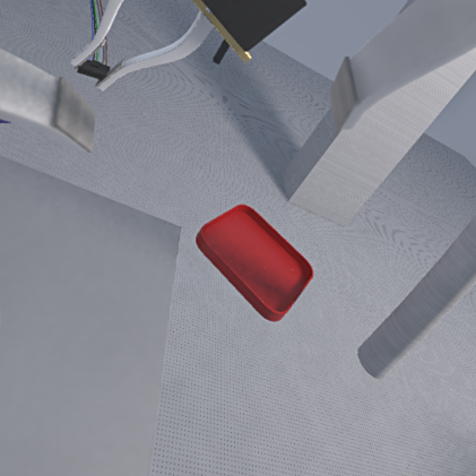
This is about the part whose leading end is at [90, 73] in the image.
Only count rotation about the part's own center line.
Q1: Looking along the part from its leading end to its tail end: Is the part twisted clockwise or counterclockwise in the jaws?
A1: Counterclockwise
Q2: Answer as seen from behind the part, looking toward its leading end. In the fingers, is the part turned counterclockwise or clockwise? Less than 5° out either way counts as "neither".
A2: Clockwise
